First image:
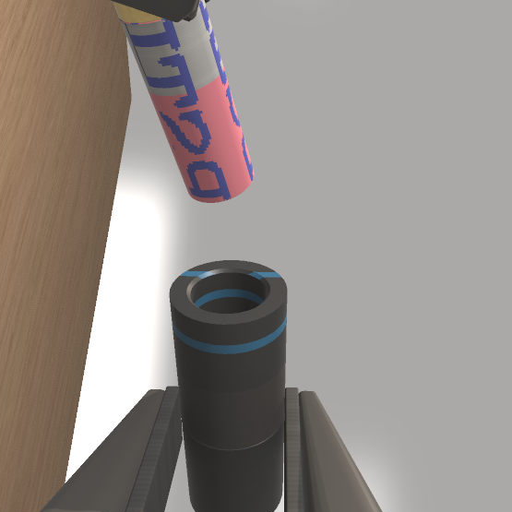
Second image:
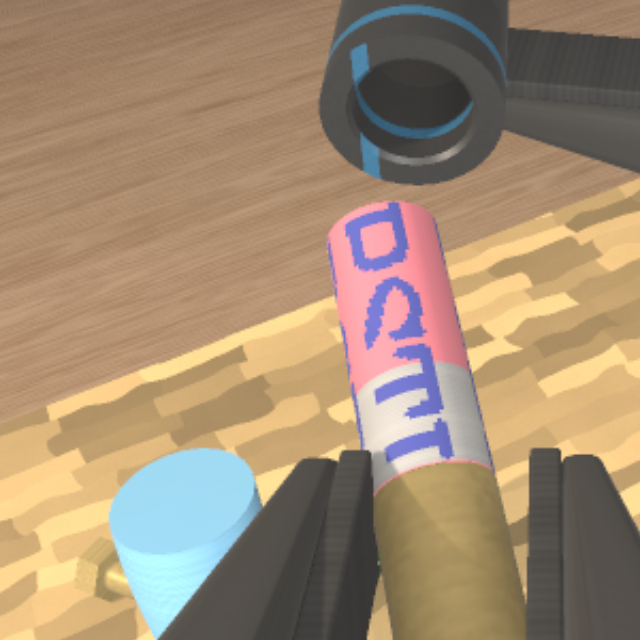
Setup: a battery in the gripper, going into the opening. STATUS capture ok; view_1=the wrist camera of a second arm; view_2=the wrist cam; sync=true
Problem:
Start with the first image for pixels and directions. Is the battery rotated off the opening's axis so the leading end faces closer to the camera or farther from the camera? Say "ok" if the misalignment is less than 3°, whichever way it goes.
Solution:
farther
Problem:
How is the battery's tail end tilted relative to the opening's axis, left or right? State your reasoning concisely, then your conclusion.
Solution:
Leading end at [221, 182]
20 mm back along its center line: [179, 59]
If it were straight, that would be at [215, 45]
The difference has a component of 36.2 px left
At about 7.62 px/mm, that's 36.2 / 7.62 = 4.8 mm
Its tail end leans asin(4.8 / 20) = 14° that way, so its leading end points right
Final answer: left
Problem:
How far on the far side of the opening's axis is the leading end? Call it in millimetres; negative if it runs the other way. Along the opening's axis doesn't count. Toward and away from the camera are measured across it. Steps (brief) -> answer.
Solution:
The first image: leading end at [221, 182], opening at [228, 289]
The second image: leading end at [381, 233], opening at [412, 113]
Let g be the gap along the axis, d the offset away from the first image's camera, and s the offset to the right in the first image
s ≈ -0.5 mm
In the first image it looks 16.3 mm out along the axis: 0.84 g + 0.54 d = 16.3
In the second image it looks -1.4 mm across the axis (right is positive): -0.96 d - 0.27 s = -1.4
Solving: g = 18.4 mm, d = 1.6 mm
Final answer: 1.6
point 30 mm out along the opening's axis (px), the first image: [222, 110]
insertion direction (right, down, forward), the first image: [-0.02, 0.86, 0.51]
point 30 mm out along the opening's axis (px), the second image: [386, 314]
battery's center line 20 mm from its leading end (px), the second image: [419, 417]
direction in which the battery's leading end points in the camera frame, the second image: [-0.24, -0.73, 0.63]
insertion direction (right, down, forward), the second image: [-0.01, -0.59, 0.80]
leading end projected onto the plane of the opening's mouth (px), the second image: [398, 118]
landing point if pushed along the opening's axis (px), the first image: [225, 284]
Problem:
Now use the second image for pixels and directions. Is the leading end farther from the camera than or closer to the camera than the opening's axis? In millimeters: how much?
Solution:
0.9 mm farther
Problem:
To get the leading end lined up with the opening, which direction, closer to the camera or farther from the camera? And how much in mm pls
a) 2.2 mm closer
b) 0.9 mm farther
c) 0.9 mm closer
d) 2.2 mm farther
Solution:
c
